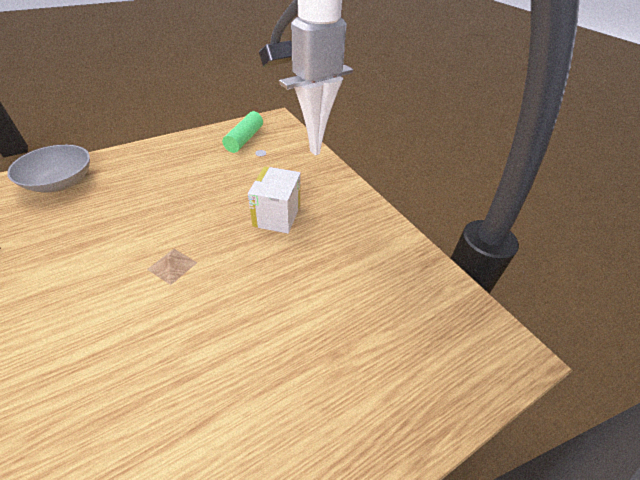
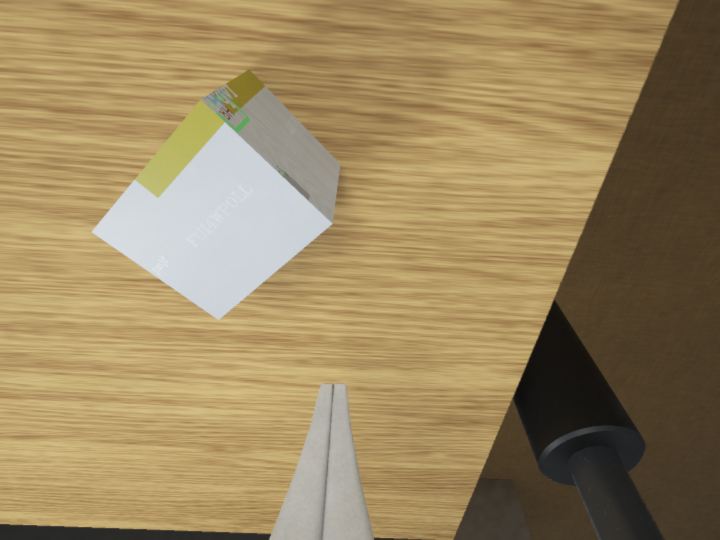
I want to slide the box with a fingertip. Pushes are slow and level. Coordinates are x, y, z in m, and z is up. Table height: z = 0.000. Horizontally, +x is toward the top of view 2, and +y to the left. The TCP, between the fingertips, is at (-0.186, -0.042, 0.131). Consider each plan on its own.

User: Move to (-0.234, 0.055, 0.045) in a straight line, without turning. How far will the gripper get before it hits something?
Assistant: All the way

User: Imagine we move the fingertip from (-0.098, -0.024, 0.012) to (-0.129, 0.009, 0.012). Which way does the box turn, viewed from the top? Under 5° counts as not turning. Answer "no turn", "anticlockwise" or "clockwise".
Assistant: anticlockwise

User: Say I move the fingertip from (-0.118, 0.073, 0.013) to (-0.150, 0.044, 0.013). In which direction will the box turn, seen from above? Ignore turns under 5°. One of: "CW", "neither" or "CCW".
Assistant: CCW

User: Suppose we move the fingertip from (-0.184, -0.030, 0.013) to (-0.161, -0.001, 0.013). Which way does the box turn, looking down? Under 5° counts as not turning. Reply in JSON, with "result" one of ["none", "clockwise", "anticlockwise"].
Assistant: {"result": "none"}

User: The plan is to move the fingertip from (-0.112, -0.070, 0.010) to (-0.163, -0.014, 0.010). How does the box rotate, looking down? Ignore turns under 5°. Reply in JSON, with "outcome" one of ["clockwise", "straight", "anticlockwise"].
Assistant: {"outcome": "clockwise"}

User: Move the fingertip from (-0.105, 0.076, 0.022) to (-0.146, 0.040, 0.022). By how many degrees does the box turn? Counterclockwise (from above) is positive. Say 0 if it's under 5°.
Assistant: 16

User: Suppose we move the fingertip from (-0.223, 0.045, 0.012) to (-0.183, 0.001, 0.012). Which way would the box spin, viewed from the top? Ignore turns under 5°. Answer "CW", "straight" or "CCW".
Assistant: CCW

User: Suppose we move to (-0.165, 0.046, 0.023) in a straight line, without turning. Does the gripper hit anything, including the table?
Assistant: Yes

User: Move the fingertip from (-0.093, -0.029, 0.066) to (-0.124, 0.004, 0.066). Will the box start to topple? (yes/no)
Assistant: no

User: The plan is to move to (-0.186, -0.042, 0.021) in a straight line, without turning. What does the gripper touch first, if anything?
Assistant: Nothing

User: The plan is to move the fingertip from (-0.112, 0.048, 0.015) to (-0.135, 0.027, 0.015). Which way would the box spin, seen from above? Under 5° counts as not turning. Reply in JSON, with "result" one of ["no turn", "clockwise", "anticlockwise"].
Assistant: {"result": "no turn"}

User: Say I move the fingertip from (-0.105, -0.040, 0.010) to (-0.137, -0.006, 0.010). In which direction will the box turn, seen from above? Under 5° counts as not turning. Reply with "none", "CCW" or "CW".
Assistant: none
